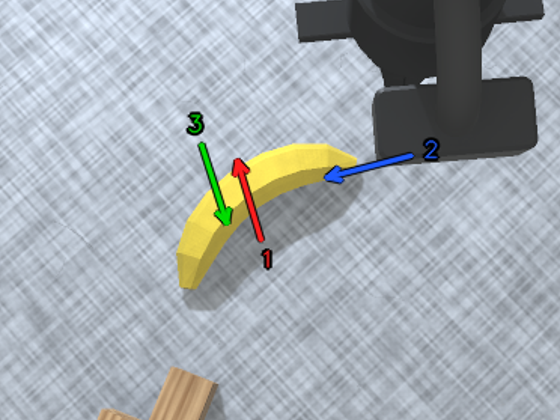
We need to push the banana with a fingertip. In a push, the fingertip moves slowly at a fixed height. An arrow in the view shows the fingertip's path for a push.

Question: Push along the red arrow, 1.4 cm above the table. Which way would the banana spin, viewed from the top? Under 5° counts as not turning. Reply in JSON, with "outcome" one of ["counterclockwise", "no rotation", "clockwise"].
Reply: {"outcome": "clockwise"}
